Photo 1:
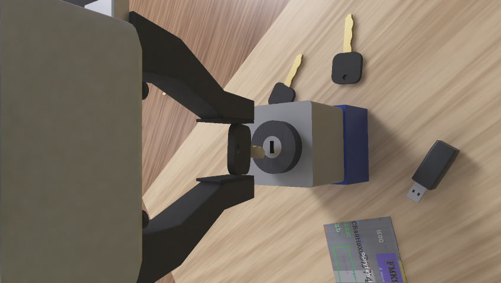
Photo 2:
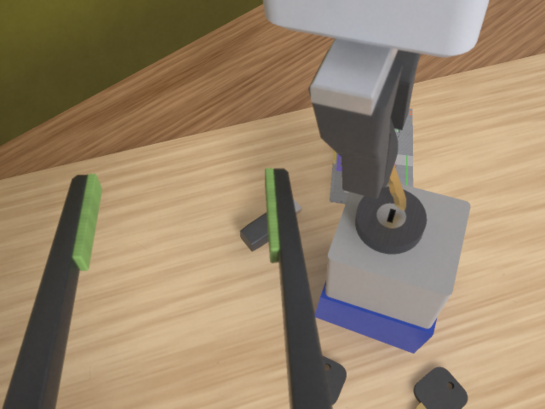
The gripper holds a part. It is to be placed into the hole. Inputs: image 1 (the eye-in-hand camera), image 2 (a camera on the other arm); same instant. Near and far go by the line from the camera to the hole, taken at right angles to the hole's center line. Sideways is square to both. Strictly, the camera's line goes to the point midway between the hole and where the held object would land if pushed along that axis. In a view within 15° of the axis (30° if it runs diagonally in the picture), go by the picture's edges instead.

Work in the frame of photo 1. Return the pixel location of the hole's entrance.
(272, 147)
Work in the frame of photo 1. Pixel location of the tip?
(263, 152)
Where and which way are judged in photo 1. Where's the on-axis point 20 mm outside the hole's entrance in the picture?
(251, 146)
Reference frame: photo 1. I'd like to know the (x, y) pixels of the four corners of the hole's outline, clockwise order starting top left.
(270, 140), (273, 140), (274, 153), (270, 153)
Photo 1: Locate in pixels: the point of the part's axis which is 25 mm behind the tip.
(249, 150)
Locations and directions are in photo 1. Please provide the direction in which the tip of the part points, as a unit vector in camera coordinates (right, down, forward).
[0.30, 0.07, 0.95]
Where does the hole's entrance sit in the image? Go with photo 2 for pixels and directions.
(391, 215)
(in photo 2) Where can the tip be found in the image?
(402, 208)
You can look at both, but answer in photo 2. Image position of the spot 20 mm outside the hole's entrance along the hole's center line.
(397, 191)
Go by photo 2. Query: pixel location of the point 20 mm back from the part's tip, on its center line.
(393, 181)
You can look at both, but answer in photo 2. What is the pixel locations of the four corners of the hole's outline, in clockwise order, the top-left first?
(390, 208), (396, 209), (392, 223), (386, 221)
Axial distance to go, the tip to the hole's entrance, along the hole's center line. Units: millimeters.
3.4 mm
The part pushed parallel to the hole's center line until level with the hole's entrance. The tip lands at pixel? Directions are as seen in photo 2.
(401, 212)
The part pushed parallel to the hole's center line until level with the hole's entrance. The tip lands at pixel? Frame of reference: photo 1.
(266, 152)
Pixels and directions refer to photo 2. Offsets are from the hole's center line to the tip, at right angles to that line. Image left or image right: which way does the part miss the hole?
Image right
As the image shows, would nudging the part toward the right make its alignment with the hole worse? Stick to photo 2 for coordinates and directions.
Yes
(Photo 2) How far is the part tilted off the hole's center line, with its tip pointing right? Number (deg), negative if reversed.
20
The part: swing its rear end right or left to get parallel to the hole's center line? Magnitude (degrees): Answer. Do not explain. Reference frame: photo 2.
20° right
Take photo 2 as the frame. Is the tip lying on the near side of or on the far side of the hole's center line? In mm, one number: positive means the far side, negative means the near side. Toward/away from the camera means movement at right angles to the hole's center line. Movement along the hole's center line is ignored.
3.1
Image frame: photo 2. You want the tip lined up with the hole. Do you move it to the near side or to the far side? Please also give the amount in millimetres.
3.1 mm to the near side
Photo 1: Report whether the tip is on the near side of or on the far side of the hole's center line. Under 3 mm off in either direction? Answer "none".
Far side
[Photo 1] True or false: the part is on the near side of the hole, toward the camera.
False
